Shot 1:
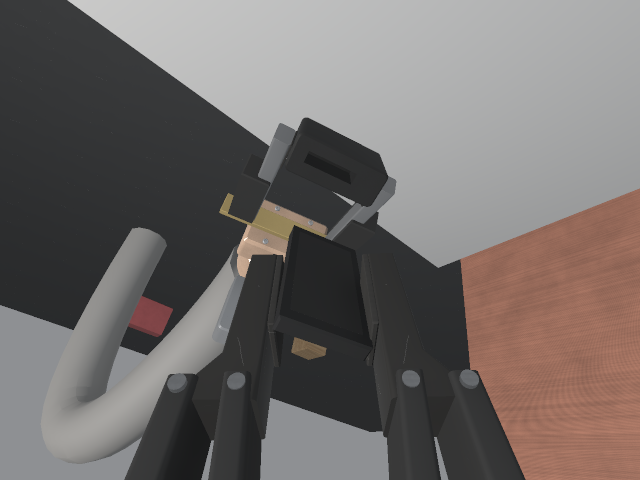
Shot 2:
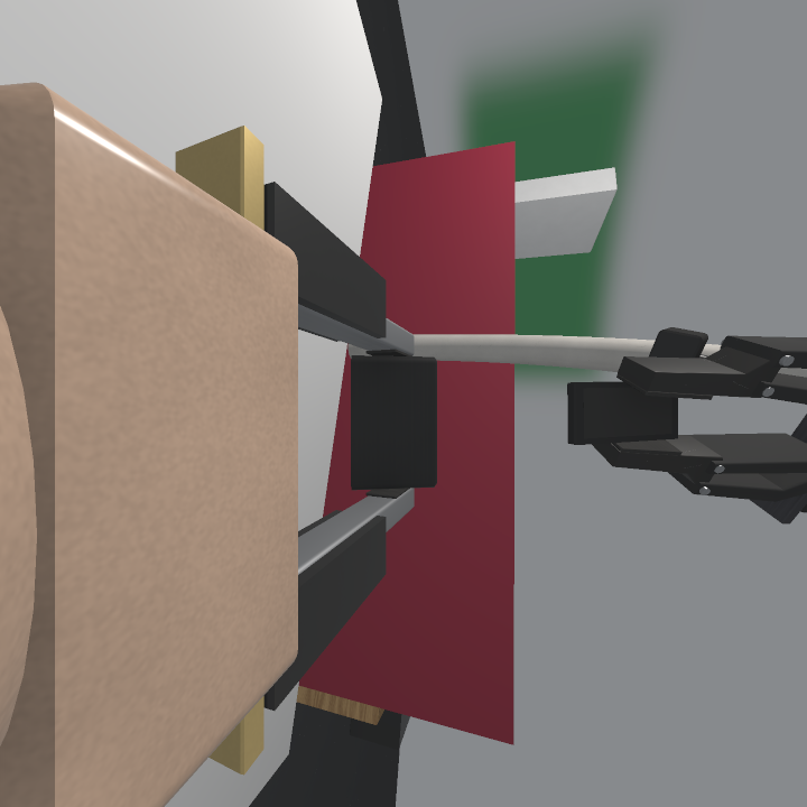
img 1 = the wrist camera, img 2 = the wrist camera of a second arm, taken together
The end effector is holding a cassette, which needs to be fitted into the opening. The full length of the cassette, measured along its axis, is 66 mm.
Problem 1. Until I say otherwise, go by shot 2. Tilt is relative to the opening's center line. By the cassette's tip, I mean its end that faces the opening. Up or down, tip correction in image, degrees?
Up 2°

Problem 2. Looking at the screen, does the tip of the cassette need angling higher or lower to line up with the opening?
Higher

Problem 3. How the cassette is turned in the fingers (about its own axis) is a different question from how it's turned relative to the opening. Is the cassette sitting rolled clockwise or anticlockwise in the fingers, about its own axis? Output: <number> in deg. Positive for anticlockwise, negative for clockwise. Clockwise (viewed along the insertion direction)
-25

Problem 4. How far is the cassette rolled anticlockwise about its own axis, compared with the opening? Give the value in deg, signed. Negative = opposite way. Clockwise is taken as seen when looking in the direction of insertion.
1

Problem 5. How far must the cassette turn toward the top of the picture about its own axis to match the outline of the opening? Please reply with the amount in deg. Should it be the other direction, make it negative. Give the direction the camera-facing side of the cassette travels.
1

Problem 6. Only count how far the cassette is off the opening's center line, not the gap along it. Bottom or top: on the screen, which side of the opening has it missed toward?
bottom

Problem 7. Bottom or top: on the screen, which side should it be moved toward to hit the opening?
top

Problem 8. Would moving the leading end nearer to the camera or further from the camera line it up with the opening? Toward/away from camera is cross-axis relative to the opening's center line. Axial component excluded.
further

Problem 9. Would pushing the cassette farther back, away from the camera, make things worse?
No

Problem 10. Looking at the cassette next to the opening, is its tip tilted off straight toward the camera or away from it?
Its tip is tilted off toward the camera.

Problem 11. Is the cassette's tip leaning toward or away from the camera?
It's leaning toward the camera.
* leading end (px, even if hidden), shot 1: (322, 242)
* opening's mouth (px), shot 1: (330, 168)
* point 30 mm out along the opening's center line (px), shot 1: (331, 187)
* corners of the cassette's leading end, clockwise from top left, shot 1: (295, 226), (353, 250), (348, 257), (291, 234)
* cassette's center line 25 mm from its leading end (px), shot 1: (322, 270)
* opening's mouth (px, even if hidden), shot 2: (431, 411)
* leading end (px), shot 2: (570, 413)
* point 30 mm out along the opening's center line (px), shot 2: (487, 411)
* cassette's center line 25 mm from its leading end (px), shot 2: (611, 411)
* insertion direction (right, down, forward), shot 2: [-0.99, 0.00, -0.13]
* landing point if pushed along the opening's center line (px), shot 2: (436, 414)
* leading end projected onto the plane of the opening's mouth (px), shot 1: (323, 184)

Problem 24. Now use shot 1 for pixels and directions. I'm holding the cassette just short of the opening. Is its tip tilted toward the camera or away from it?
Away from the camera.

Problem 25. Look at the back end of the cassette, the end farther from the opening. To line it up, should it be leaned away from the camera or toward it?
Away
